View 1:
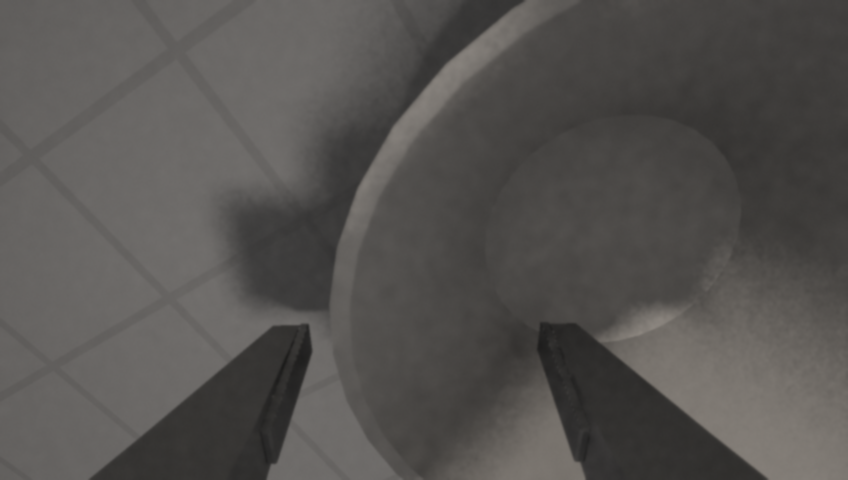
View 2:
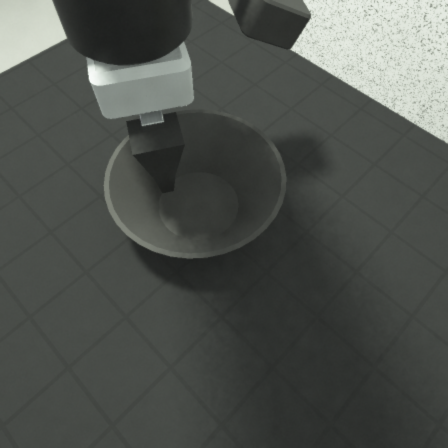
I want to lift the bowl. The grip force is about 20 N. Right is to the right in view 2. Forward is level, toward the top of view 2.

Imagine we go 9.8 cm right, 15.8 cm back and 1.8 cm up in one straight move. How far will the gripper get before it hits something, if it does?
About 1.5 cm
